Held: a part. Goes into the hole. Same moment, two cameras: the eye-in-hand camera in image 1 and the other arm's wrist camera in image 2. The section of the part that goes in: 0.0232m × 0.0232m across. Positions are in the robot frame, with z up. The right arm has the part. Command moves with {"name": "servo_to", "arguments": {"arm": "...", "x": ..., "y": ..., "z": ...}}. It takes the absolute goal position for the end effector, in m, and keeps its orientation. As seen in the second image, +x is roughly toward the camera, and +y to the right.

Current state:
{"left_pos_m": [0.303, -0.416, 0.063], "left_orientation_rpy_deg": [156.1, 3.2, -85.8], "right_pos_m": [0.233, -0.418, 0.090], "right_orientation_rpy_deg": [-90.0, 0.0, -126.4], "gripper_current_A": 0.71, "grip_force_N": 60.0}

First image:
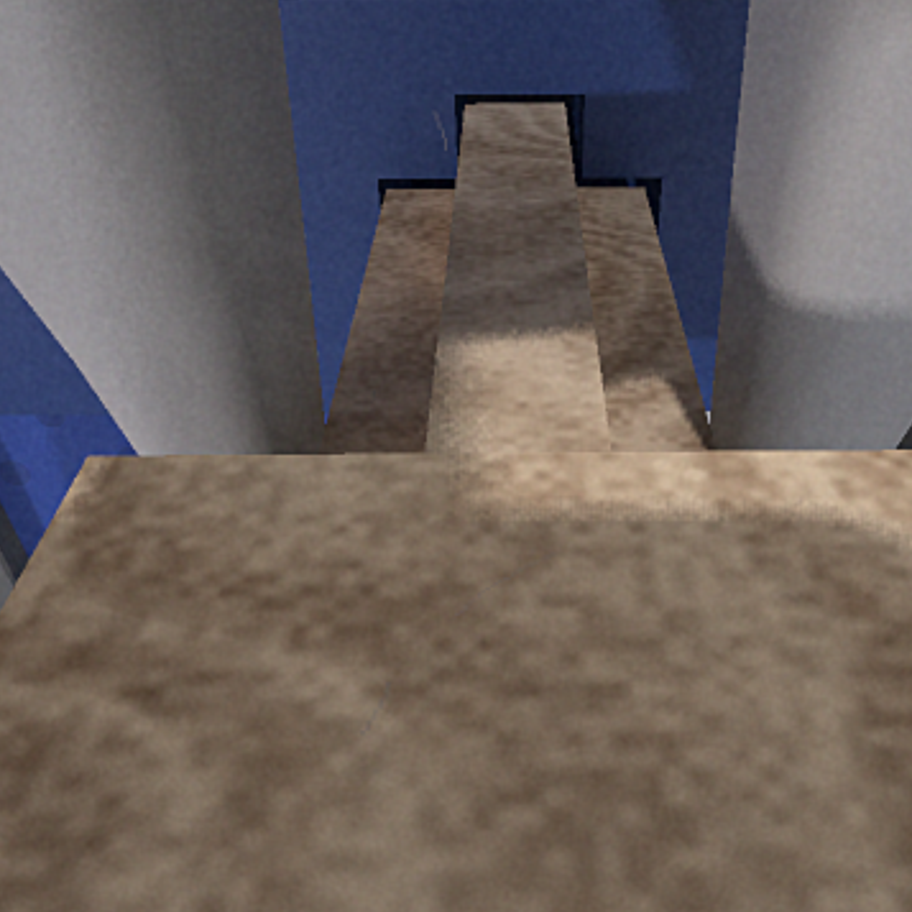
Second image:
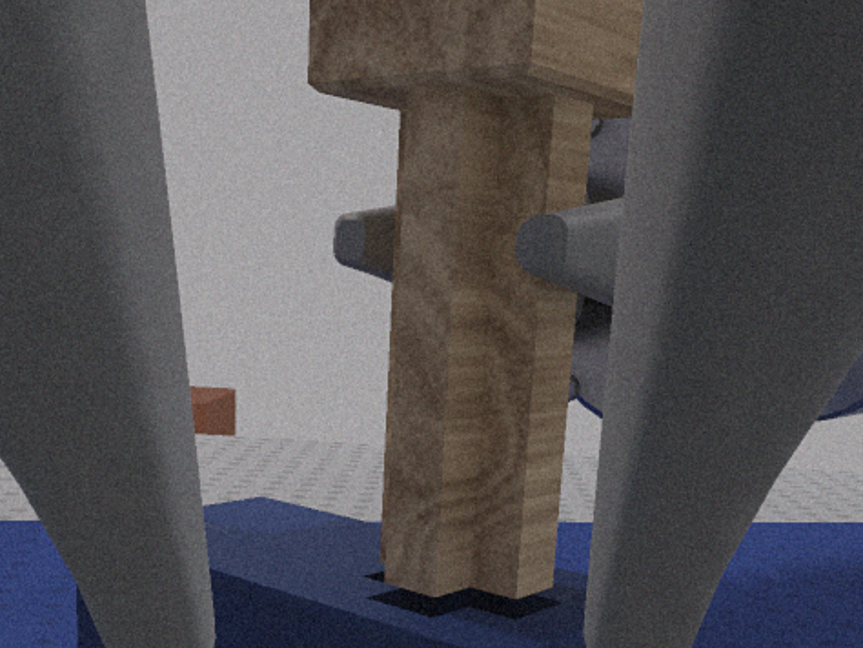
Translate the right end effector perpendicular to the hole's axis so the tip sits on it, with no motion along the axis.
{"name": "servo_to", "arguments": {"arm": "right", "x": 0.234, "y": -0.418, "z": 0.090}}
